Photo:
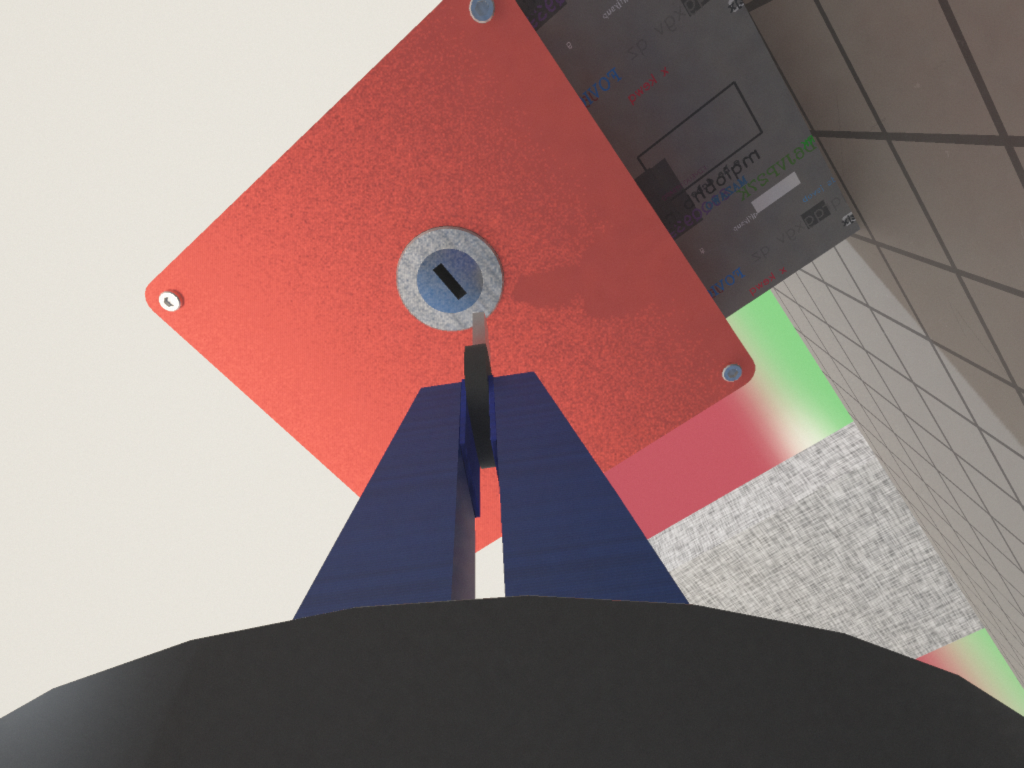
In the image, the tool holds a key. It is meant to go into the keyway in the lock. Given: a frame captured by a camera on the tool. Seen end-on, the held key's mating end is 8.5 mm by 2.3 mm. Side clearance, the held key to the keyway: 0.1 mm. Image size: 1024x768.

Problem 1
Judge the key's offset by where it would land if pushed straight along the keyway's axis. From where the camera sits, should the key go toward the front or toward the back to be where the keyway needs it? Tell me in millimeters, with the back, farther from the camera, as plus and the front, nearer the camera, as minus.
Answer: -4.6 mm

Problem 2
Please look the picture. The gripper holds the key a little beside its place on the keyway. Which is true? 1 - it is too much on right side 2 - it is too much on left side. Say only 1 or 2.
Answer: 1

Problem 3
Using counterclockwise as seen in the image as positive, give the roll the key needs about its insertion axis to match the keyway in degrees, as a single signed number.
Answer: 30

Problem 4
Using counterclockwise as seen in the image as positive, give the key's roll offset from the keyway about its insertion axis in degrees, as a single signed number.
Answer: -30

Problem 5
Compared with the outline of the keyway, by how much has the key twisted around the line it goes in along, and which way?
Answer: Clockwise, 30°.

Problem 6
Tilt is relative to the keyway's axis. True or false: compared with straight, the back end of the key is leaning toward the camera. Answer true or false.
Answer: false

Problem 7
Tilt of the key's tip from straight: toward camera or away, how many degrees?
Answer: Toward, 2°

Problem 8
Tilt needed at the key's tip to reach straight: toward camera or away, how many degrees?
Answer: Away, 2°

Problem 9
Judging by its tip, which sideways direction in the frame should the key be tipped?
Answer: Right

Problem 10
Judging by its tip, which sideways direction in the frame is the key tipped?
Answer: Left

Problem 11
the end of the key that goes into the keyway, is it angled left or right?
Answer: left
